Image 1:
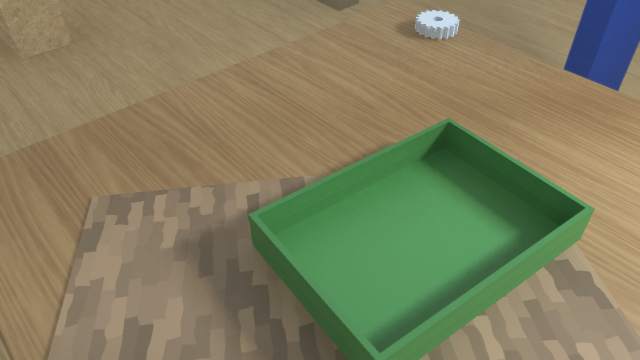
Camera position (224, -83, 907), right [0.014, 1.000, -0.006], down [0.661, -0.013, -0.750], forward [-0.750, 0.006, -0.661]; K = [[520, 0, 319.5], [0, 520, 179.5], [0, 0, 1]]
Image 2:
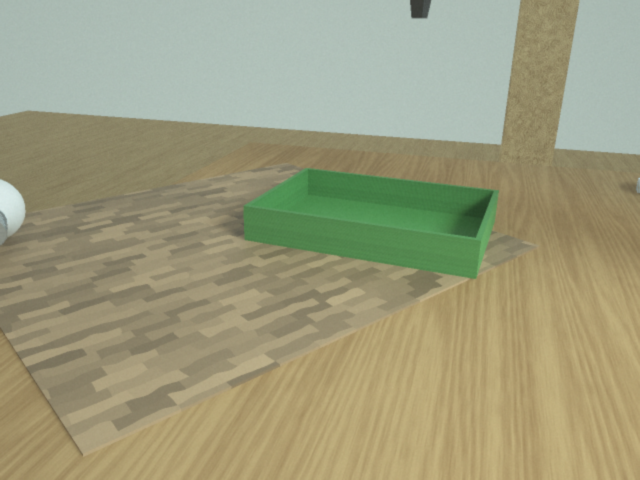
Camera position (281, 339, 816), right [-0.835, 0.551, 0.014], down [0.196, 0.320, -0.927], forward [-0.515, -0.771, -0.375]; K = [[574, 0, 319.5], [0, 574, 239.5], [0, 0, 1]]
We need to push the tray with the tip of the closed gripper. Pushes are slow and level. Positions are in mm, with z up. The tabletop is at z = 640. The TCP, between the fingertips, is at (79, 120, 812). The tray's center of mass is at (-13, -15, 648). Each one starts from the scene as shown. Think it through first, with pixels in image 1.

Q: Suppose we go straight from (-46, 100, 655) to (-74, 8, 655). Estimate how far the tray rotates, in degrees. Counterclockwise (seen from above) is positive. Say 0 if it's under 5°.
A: Center of mass: (418, 233)
Path: (573, 190) to (437, 167)
Looking along the push, its line passes 64 mm right of the center of mass.
Pushing on the right turns it counterclockwise.
Answer: 22

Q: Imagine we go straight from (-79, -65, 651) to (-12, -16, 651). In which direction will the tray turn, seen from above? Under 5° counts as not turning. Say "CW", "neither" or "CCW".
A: Center of mass: (418, 233)
Path: (340, 167) to (418, 231)
Looking along the push, its line passes 1 mm right of the center of mass.
That leaves almost no lever to turn it.
Answer: neither

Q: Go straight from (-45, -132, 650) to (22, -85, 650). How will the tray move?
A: Center of mass: (418, 233)
Path: (248, 201) to (315, 275)
Looking along the push, its line passes 77 mm right of the center of mass.
Pushing on the right turns it counterclockwise.
Answer: It slides, and turns counterclockwise by about 25° (seen from above).

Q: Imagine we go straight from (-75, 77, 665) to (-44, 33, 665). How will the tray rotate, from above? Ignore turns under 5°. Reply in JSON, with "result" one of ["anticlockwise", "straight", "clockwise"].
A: Center of mass: (418, 233)
Path: (532, 154) to (484, 183)
Looking along the push, its line passes 3 mm left of the center of mass.
That leaves almost no lever to turn it.
Answer: {"result": "straight"}
